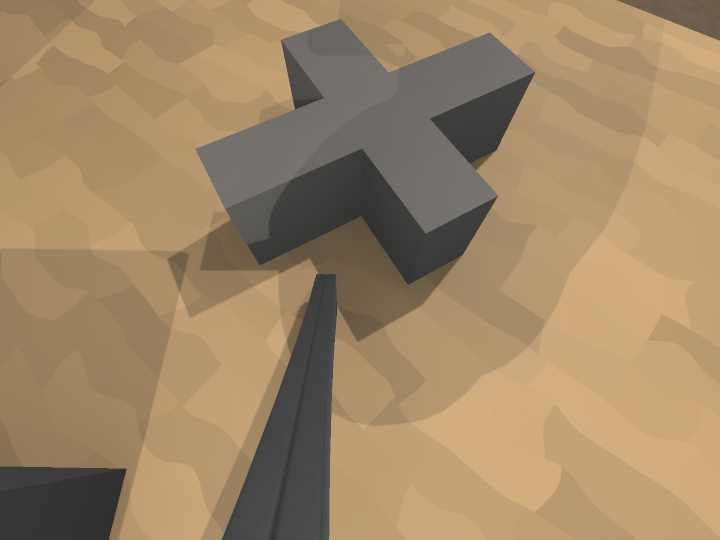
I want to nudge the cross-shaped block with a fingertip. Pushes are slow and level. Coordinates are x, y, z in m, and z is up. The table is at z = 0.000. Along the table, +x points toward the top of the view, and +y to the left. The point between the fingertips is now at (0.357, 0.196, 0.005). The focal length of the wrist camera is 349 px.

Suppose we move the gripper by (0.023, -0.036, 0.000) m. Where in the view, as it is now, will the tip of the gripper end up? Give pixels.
(436, 227)

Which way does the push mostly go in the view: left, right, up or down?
right

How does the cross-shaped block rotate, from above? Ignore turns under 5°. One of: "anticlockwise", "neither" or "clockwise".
anticlockwise
